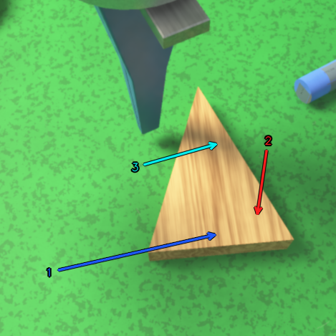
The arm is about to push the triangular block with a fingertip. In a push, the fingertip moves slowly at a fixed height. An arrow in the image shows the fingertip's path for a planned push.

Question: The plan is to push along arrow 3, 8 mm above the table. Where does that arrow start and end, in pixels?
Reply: From (144, 164) to (215, 144)

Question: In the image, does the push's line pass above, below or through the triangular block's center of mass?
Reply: Above it

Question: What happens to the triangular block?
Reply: It slides, and turns clockwise by about 30° (seen from above).
